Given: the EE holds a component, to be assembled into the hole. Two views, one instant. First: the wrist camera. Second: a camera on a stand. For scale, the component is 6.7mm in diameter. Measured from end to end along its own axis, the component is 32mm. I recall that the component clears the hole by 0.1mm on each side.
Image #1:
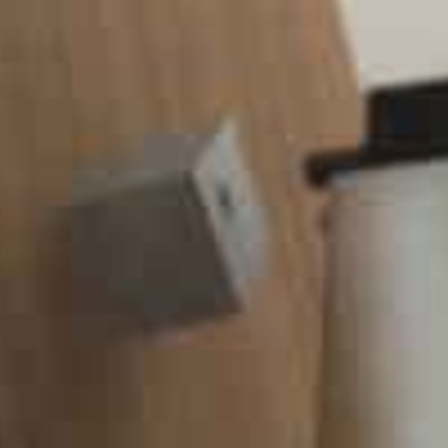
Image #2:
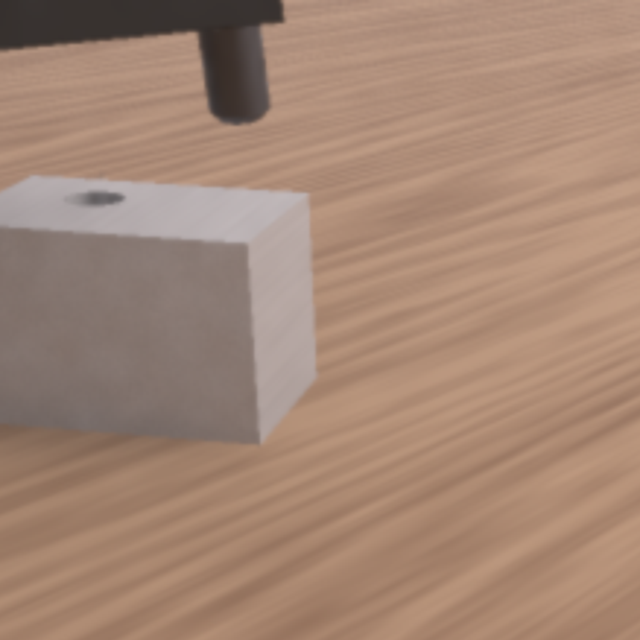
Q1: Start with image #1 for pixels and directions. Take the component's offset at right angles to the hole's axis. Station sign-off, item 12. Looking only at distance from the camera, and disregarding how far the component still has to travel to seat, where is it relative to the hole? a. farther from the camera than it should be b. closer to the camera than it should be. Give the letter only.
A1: a

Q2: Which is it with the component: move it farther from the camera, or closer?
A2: Move it closer to the camera, 19.5 mm.

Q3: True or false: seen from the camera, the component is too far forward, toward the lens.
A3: False

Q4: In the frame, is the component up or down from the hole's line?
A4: It's up from the line in the frame.

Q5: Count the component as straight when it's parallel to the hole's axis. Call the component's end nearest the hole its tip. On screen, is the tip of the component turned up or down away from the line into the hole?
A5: up

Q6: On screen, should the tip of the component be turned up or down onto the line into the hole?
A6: down
